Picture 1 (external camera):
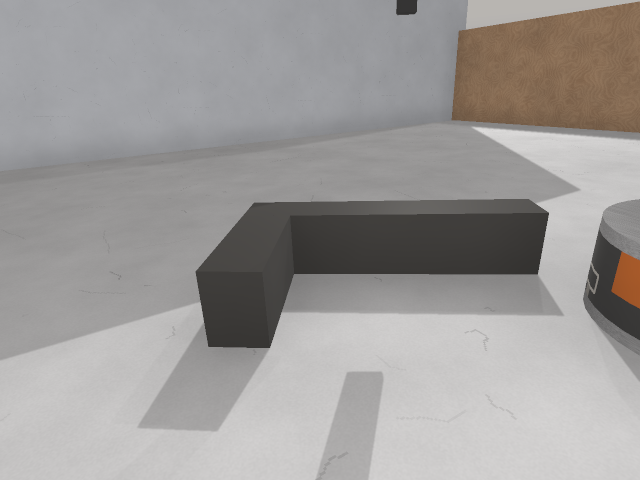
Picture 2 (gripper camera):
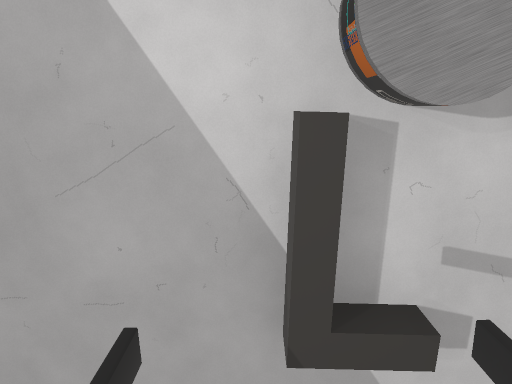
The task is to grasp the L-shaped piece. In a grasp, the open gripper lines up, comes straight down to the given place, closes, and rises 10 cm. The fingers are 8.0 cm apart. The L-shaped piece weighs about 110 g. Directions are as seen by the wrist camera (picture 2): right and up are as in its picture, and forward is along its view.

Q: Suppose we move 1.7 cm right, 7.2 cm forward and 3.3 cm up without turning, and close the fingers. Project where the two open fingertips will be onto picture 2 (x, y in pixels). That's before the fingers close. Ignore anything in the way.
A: (230, 199) and (409, 195)

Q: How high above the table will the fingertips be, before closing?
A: 3.8 cm

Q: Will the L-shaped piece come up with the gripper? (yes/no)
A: no

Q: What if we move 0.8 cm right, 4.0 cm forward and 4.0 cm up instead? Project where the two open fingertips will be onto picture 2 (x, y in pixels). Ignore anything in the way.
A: (199, 183) and (424, 177)

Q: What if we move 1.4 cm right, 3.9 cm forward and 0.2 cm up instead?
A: (217, 290) and (445, 284)
